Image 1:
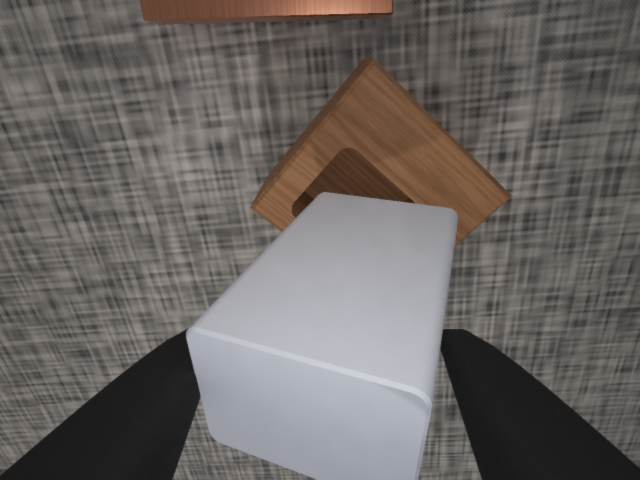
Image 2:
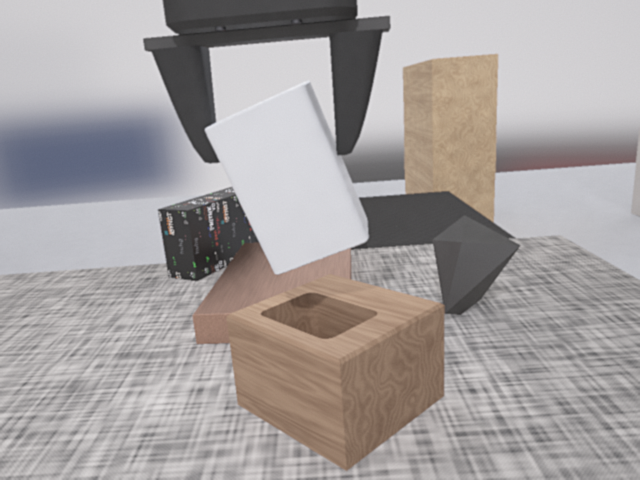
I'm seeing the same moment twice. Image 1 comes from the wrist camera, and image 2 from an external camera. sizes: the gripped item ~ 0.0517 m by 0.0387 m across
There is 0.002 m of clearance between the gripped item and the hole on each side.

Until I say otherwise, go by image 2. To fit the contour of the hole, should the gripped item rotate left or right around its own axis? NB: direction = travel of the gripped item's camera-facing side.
left
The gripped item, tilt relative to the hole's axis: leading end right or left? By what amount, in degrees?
right, 19°
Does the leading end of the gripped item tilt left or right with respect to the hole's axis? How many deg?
right, 19°
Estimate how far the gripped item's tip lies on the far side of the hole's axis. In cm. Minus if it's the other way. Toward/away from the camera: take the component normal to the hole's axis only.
0.21
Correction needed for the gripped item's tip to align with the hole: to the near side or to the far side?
near side
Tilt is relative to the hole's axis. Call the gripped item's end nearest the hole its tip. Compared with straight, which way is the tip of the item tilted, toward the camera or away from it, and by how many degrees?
Away from the camera, 2°
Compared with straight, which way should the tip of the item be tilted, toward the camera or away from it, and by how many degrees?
Toward the camera, 2°
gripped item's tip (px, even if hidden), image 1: (380, 245)
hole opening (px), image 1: (360, 215)
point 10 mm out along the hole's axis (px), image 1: (362, 223)
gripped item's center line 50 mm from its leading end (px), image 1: (341, 330)
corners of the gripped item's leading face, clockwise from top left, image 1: (318, 192), (457, 210), (442, 298), (320, 273)
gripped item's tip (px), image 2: (322, 246)
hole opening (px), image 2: (317, 313)
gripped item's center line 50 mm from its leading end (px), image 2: (284, 160)
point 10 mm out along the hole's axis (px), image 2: (316, 296)
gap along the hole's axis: 3.76 cm
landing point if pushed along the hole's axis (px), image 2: (327, 311)
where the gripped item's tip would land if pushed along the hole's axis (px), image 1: (371, 210)
